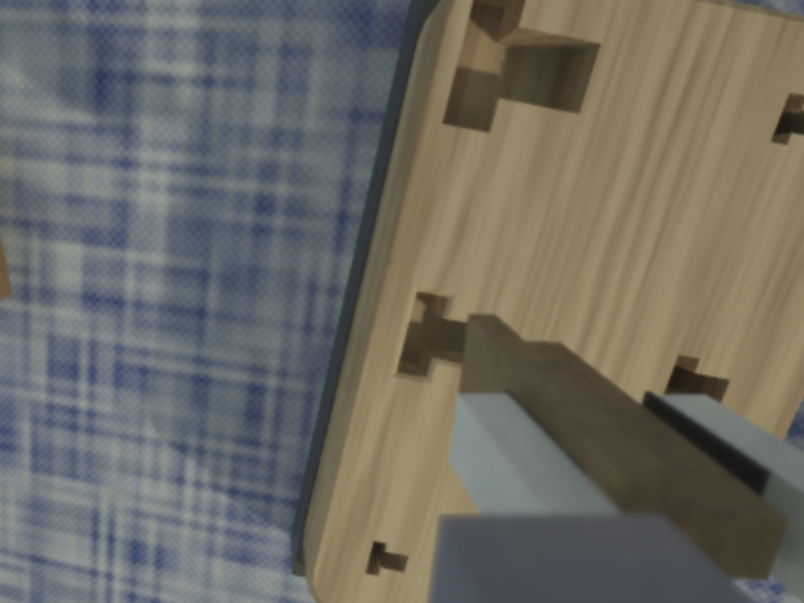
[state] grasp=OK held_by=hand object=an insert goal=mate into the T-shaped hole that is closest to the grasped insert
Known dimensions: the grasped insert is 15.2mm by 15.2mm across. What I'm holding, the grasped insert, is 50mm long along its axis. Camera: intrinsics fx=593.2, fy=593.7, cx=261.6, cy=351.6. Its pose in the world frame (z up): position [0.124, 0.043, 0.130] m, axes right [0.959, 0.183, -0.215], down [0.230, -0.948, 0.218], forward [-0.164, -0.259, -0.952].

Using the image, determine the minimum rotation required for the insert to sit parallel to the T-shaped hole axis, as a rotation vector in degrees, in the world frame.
[-4, 2, 1]
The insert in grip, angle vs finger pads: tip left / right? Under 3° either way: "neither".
right
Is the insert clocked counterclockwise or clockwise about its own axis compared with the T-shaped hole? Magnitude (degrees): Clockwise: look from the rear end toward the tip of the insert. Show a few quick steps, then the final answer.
Across its tip, its midline runs from (502, 394) to (513, 318)
Matched to the T-shaped hole, that would run from (495, 394) to (521, 319)
So it's rolled about 10° counterclockwise
Final answer: counterclockwise, 10°
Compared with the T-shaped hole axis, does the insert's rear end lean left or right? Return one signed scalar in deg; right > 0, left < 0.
-3
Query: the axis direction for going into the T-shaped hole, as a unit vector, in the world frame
[-0.19, 0.00, -0.98]
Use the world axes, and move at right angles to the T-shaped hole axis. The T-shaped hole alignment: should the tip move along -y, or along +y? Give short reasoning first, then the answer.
Move right ≈ -3.6 mm, along [0.96, 0.18, -0.19]
Move toward the bottom of the picture ≈ 2.6 mm, along [0.18, -0.98, -0.04]
y: -3.6 × 0.18 + 2.6 × -0.98 = -3.2 mm
Final answer: -y
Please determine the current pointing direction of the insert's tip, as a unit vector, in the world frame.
[-0.16, 0.08, -0.98]
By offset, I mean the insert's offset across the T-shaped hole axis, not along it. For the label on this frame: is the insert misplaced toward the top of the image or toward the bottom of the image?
Top
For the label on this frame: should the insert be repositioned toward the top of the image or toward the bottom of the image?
Bottom
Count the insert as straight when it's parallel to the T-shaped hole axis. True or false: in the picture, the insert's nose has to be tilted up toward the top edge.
False
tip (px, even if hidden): (507, 357)
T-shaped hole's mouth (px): (448, 341)
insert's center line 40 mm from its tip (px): (630, 487)
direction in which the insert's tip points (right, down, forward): [0.07, -0.32, 0.94]
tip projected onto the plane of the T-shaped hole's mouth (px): (467, 328)
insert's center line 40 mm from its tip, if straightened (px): (654, 462)
